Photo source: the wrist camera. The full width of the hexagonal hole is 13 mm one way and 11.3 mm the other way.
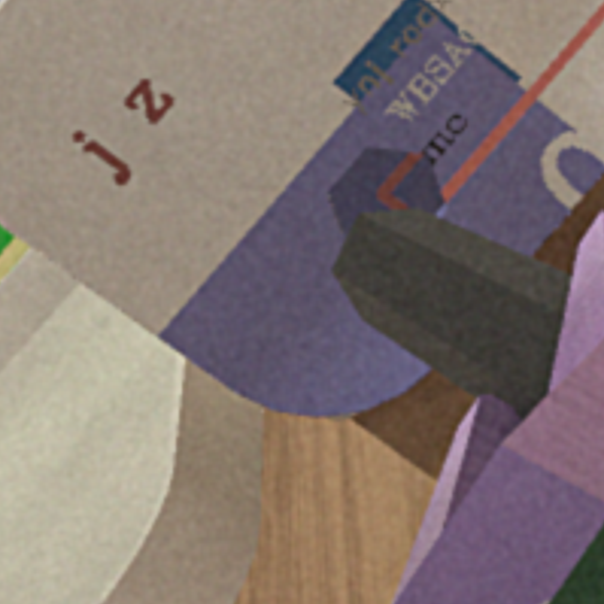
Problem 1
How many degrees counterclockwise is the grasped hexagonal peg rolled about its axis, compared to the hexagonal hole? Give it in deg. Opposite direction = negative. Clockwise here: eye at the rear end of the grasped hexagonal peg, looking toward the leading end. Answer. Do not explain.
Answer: +10
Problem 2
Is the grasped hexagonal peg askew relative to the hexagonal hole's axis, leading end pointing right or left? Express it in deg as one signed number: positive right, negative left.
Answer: -13
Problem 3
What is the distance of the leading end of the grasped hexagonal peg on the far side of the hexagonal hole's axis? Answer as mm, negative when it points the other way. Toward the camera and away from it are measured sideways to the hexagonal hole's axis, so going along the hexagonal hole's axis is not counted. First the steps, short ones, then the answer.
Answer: Leading end at [390, 263], hexagonal hole at [387, 201]
Gap along the axis ≈ 20.1 mm
Pushed straight in, it lands at [373, 187]
Its miss has a component of 16.5 px closer to the camera
Scale that way ≈ 8.95 px/mm
Offset = 16.5 / 8.95 = 1.8 mm
Answer: -1.8
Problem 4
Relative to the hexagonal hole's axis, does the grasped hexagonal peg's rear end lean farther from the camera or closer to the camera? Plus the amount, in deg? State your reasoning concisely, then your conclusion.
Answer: Leading end at [390, 263]
30 mm back along its center line: [489, 318]
If it were straight, that would be at [422, 411]
The difference has a component of 64.5 px closer to the camera
At about 11.41 px/mm, that's 64.5 / 11.41 = 5.7 mm
Its rear end leans asin(5.7 / 30) = 11° that way, so its leading end points farther from the camera
Answer: closer, 11°
